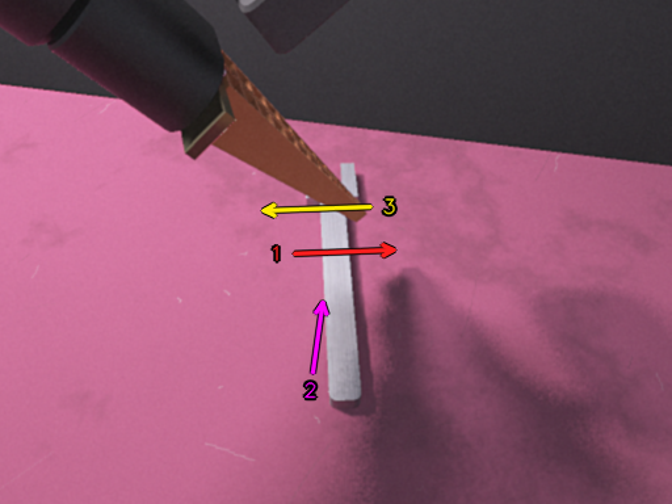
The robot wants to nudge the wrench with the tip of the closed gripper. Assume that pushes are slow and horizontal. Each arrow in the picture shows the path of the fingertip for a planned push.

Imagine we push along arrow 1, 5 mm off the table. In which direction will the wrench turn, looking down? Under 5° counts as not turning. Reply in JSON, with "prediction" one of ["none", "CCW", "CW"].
{"prediction": "CW"}
